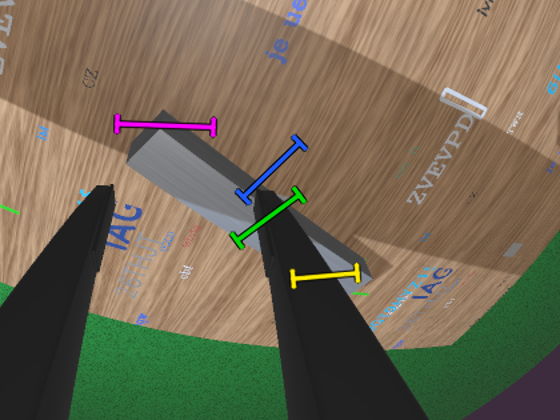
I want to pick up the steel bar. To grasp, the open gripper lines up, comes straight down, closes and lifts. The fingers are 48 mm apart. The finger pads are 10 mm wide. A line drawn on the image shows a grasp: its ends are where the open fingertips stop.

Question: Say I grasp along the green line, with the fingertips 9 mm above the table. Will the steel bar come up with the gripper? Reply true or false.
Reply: true
